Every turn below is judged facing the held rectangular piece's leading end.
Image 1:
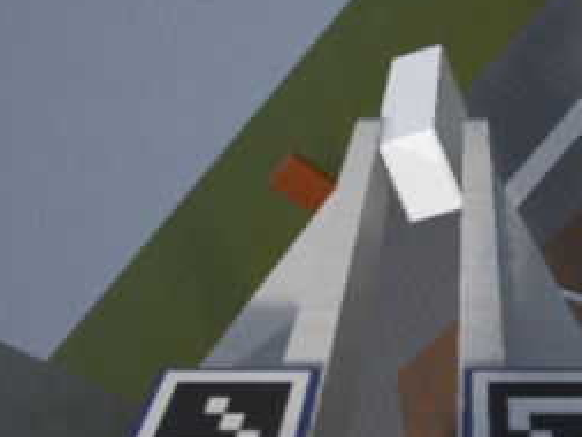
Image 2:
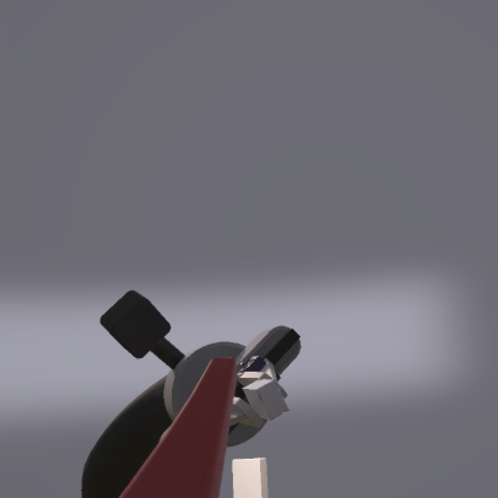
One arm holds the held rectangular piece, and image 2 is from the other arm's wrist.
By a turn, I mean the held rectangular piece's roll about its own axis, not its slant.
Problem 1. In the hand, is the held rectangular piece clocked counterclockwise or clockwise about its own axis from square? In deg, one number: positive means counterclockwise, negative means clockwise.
-19
